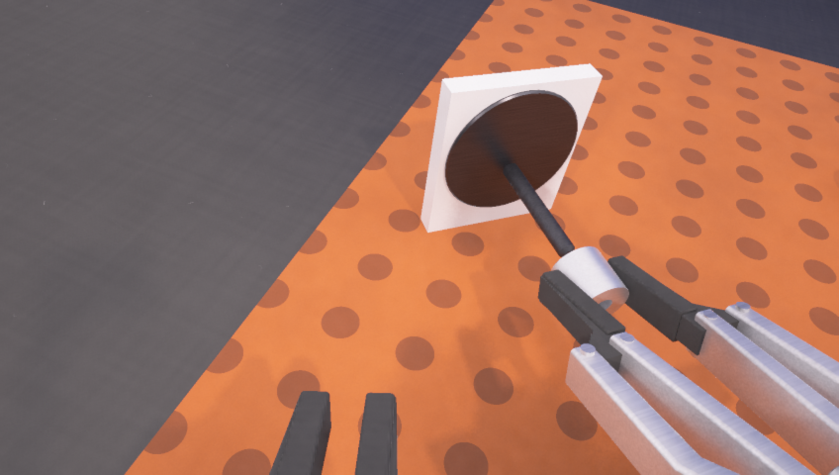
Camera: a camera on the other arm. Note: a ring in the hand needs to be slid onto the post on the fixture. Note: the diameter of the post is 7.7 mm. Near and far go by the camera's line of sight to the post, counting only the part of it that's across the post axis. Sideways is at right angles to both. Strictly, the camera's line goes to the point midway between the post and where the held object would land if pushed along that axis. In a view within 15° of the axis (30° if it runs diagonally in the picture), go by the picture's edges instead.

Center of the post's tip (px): [568, 254]
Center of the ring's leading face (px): [574, 265]
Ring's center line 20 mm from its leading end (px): [600, 303]
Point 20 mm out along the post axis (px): [594, 290]
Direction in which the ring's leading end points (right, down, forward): [-0.34, -0.71, 0.61]
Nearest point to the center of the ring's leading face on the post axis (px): [577, 267]
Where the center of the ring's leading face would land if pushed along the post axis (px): [565, 252]
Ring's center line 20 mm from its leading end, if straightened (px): [600, 303]

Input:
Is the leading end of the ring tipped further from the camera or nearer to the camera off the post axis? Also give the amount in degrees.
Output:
0.0°

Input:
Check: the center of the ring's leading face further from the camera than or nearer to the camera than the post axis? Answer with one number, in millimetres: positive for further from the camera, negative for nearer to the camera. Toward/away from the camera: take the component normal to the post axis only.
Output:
-3.0

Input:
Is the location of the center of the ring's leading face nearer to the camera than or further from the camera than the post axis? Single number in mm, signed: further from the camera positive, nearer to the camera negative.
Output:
-3.0

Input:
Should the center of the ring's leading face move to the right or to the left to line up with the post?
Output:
Right
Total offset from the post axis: 3.1 mm
